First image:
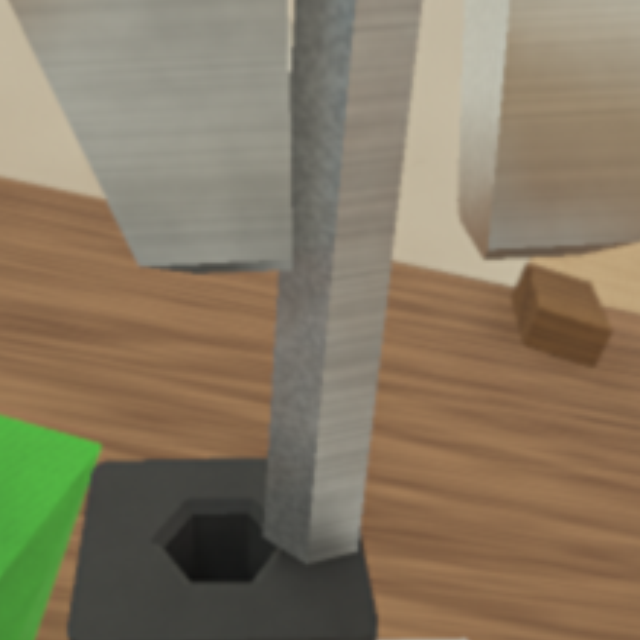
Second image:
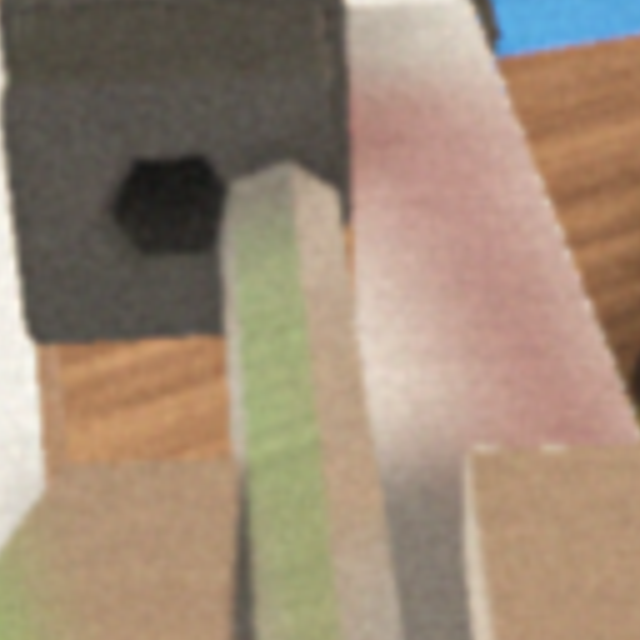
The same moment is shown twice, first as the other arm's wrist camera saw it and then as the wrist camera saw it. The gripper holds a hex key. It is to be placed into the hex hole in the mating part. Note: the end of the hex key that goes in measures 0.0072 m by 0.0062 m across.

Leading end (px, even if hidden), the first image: [312, 530]
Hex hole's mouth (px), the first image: [220, 538]
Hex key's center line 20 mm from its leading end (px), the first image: [335, 272]
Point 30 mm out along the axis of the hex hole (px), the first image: [211, 109]
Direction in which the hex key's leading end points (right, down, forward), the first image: [-0.02, 0.87, 0.49]
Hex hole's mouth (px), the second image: [172, 214]
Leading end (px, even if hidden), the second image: [278, 208]
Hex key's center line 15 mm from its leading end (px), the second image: [296, 388]
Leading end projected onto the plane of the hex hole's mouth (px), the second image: [278, 205]
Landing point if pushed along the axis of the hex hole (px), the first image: [312, 533]
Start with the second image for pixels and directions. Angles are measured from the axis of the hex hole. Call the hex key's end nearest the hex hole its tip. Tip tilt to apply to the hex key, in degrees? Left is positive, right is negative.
-2°
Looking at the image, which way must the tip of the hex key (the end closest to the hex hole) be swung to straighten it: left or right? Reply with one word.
right
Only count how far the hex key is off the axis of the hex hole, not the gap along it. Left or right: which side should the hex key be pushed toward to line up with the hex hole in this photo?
left
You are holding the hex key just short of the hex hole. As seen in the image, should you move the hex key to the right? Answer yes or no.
No
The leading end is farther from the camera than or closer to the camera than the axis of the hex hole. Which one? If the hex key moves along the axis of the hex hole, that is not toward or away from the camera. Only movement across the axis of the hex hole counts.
Closer
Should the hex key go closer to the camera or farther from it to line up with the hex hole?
Farther
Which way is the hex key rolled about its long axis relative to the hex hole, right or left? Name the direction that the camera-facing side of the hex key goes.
Left
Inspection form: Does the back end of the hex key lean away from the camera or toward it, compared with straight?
The back end leans 3° away from the camera.
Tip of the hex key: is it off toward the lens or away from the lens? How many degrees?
Toward the lens, 3°
